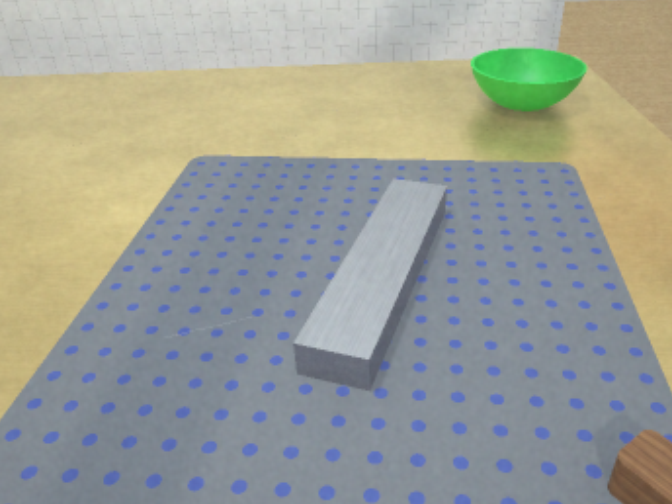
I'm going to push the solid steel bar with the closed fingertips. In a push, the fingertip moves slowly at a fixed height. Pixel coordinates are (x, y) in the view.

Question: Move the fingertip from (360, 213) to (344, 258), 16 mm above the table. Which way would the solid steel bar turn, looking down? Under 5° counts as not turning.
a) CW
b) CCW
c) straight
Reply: c
